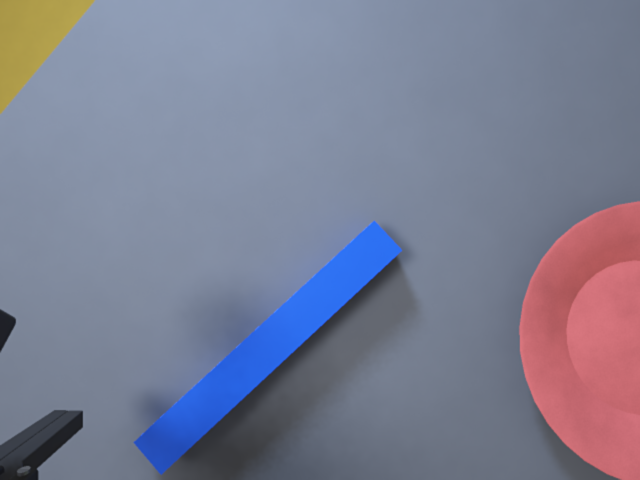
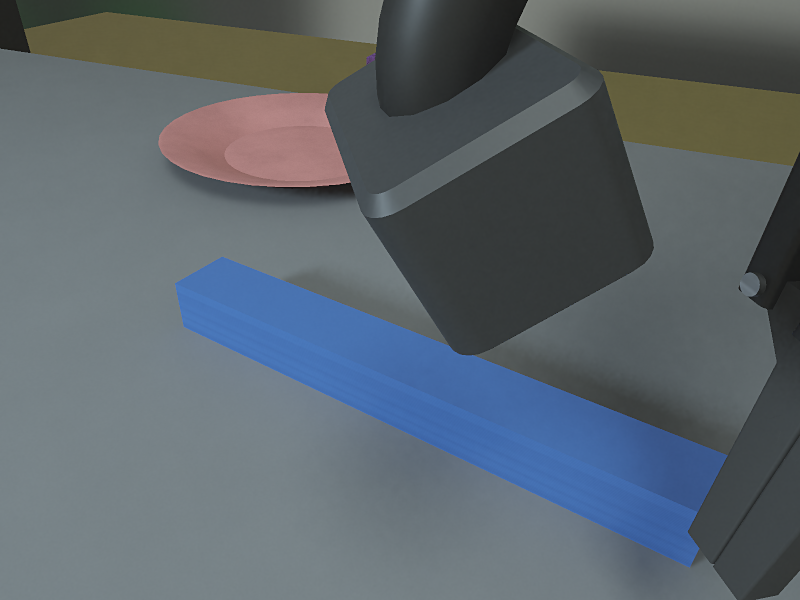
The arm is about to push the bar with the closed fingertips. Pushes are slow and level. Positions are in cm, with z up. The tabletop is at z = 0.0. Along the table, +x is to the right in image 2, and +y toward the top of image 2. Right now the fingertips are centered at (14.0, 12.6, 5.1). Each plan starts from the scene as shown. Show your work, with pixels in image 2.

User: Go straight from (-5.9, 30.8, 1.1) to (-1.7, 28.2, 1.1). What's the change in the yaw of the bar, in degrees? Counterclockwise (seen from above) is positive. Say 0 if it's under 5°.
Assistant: Center of mass: (407, 379)
Path: (135, 262) to (208, 294)
The line of the push goes through the center of mass.
That leaves almost no lever to turn it.
Answer: 0

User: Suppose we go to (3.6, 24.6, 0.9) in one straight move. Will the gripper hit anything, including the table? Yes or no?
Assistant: Path of the gripper's tip: (731, 561) to (317, 349)
Height above the table: 5.1 cm to 0.9 cm
After 10.7 cm, a finger hits the bar at (420, 390).
Answer: Yes

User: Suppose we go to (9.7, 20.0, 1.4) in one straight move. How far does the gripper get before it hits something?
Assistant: Path of the gripper's tip: (731, 561) to (477, 426)
Height above the table: 5.1 cm to 1.4 cm
After 6.9 cm, a finger hits the bar at (532, 440).
Answer: About 6.9 cm
